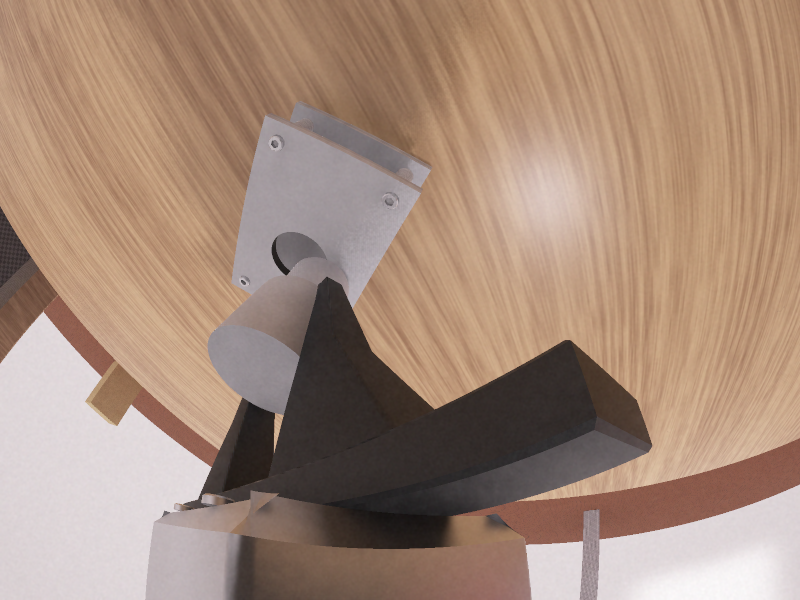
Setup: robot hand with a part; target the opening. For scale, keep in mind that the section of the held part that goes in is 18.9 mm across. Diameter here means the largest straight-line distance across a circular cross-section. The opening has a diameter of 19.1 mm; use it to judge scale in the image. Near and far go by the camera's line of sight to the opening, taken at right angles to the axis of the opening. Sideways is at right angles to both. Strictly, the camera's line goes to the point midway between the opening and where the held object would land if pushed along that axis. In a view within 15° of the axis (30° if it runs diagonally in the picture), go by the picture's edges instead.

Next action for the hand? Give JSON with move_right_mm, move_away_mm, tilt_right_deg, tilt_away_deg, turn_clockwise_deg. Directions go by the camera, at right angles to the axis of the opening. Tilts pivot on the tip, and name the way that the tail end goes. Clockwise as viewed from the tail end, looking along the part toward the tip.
{"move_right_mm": -9.6, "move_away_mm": -2.0, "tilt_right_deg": 2, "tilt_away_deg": 6, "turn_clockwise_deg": 0}
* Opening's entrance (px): [298, 259]
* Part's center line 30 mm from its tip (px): [277, 350]
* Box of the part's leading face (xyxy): [294, 257, 348, 306]
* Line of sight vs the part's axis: 40.7°
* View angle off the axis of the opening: 45.2°
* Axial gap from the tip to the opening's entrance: 1.1 mm
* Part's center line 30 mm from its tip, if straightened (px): [276, 357]
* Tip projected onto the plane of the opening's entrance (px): [322, 280]
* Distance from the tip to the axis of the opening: 9.8 mm
